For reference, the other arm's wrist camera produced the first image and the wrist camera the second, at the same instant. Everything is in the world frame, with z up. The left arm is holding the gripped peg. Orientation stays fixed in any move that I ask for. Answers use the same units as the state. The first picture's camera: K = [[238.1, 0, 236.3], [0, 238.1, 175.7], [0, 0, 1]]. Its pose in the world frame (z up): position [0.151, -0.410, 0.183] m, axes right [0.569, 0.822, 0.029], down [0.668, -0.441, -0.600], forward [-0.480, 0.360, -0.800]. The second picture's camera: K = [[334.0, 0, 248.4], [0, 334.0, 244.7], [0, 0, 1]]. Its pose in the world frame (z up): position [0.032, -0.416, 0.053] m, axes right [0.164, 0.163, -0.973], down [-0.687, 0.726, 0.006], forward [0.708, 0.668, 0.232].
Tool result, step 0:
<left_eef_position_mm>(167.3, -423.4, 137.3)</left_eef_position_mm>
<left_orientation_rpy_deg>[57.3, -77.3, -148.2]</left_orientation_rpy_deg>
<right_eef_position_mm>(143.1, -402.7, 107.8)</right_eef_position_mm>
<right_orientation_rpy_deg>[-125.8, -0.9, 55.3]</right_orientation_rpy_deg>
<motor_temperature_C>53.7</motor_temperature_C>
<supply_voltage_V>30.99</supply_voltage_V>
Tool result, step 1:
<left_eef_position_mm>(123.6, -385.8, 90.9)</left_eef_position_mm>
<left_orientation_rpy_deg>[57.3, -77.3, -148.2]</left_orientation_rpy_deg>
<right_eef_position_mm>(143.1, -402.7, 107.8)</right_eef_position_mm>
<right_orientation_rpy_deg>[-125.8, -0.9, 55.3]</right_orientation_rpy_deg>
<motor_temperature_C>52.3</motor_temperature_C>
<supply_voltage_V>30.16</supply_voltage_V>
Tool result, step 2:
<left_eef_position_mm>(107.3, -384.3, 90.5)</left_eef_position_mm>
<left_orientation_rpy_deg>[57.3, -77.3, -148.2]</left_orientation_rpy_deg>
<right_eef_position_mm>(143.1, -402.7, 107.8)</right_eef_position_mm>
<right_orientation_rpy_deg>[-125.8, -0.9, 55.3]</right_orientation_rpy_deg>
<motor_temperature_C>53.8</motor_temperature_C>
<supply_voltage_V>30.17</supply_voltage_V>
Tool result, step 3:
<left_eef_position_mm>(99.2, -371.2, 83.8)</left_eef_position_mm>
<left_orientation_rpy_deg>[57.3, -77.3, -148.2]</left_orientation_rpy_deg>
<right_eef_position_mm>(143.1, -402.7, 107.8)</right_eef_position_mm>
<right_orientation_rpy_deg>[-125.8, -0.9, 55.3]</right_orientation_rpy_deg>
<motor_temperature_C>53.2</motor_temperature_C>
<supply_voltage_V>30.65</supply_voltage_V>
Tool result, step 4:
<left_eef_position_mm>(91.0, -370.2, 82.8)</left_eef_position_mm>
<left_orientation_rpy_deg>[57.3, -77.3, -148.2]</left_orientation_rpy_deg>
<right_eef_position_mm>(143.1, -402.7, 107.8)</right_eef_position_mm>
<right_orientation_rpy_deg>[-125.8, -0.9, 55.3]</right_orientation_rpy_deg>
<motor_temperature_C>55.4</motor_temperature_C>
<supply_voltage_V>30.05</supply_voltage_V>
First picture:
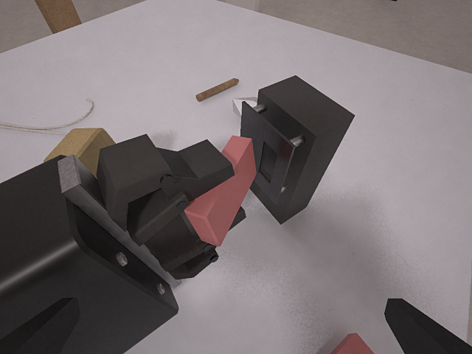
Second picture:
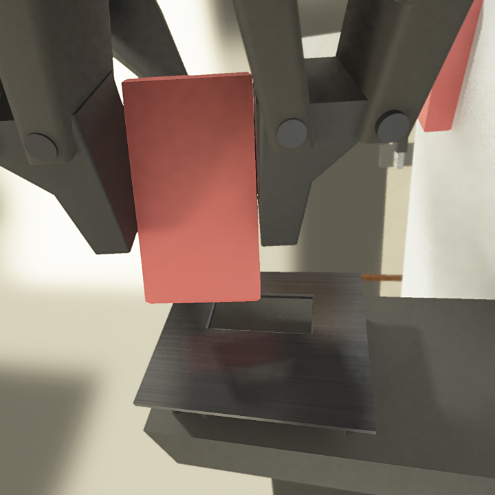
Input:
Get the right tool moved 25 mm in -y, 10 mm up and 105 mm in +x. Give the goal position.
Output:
(248.1, -427.7, 117.8)
